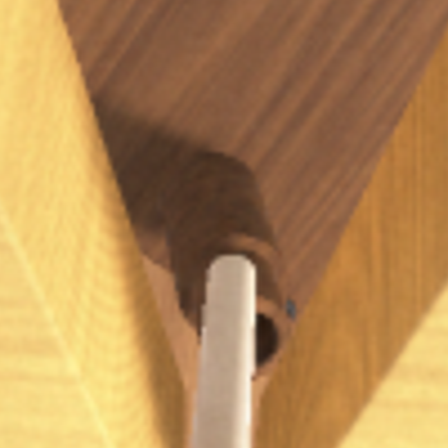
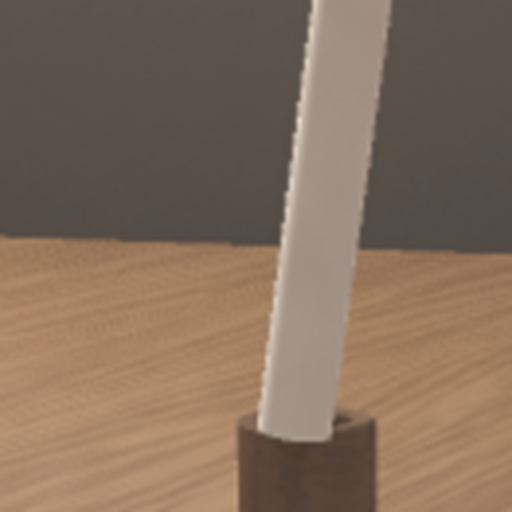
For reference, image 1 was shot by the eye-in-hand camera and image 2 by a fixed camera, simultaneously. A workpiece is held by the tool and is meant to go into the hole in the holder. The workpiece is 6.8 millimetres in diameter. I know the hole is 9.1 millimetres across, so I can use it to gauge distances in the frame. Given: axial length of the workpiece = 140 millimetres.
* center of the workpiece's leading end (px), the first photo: [232, 277]
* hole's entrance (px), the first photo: [247, 341]
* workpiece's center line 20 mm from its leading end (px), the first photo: [227, 345]
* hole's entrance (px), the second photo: [306, 417]
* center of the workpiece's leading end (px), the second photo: [294, 431]
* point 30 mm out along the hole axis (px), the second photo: [303, 106]
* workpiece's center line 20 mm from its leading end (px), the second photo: [323, 217]
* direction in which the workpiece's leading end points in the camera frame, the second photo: [-0.11, 0.97, 0.23]
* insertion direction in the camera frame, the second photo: [0.02, 0.99, 0.17]
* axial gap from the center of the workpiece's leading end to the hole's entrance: 1 mm
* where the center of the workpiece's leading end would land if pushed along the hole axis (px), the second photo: [294, 438]
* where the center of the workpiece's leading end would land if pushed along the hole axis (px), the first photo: [231, 275]
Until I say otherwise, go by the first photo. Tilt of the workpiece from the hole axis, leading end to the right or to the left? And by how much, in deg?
8° right
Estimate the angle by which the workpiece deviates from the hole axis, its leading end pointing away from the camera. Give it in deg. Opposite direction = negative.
3
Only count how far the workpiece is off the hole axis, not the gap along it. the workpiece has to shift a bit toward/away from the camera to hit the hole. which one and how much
away, 11 mm
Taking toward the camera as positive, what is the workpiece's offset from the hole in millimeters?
11 mm
